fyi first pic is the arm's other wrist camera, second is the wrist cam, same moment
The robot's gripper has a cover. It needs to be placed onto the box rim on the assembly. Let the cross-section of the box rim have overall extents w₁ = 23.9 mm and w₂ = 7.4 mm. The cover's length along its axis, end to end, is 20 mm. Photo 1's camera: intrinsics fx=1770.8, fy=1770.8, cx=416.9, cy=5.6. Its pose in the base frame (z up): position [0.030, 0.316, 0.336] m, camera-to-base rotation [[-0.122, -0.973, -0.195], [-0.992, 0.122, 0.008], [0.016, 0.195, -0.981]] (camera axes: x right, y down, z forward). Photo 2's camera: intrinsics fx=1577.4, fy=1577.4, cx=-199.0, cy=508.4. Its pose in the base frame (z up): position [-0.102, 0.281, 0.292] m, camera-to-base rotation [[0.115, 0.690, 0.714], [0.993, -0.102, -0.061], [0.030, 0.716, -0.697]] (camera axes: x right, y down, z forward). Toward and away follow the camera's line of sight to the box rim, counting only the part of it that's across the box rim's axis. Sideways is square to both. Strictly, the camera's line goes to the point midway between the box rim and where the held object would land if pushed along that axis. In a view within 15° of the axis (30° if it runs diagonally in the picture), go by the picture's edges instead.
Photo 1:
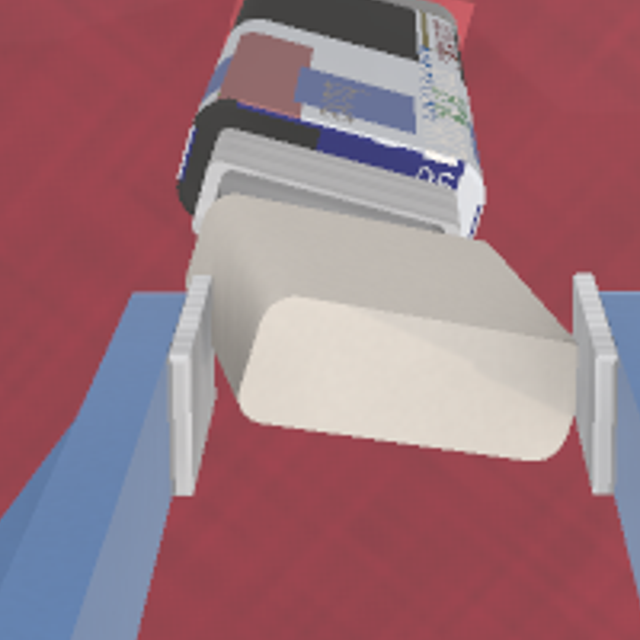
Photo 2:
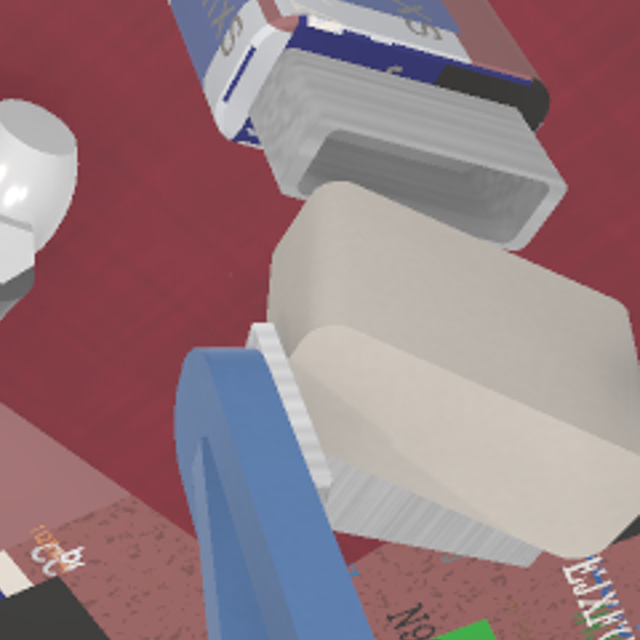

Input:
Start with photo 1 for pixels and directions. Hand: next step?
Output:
Tilt the cover's rear end 17° left and 3° toward the camera, pivoting on its leading end. Move the cover 2 mm left and 1 mm away from the camera. Then slide it straight on.
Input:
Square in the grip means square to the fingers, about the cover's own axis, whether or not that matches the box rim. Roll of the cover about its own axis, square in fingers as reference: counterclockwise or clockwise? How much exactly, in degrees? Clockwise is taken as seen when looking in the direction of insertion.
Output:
18° clockwise
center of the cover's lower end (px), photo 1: (344, 271)
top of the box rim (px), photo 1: (326, 230)
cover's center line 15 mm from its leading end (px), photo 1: (397, 349)
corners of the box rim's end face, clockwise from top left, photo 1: (209, 158), (464, 227), (442, 300), (189, 233)
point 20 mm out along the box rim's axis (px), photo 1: (318, 310)
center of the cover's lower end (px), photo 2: (446, 289)
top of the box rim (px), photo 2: (423, 188)
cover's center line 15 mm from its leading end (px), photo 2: (454, 400)
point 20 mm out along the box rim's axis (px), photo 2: (505, 341)
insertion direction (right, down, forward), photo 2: [-0.03, -0.72, 0.70]
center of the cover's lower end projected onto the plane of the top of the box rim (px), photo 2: (398, 195)
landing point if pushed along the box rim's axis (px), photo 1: (348, 223)
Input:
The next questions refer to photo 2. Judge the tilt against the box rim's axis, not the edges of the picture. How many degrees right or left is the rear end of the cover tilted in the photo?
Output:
11° left.
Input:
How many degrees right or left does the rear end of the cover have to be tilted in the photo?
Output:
11° right.
